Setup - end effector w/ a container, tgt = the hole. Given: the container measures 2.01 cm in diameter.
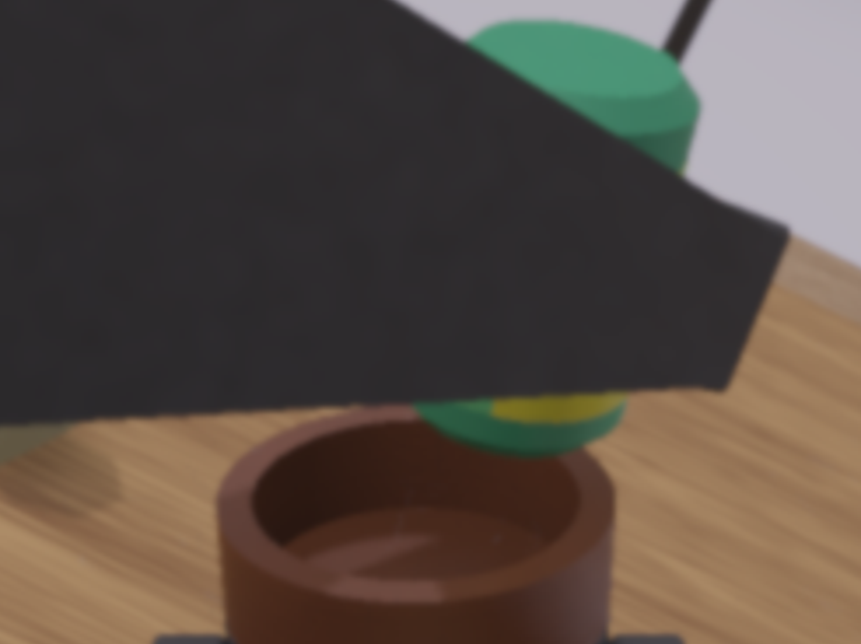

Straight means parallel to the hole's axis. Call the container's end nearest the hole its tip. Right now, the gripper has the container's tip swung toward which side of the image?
Left
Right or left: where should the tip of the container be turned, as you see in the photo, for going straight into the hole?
right
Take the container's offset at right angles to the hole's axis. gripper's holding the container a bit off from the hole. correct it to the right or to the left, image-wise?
to the left
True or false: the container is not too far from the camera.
False
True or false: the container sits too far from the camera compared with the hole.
True
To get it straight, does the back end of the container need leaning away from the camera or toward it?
Away from the camera
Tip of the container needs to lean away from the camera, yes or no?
No
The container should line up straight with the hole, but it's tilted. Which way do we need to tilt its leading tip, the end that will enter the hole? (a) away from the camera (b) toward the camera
b
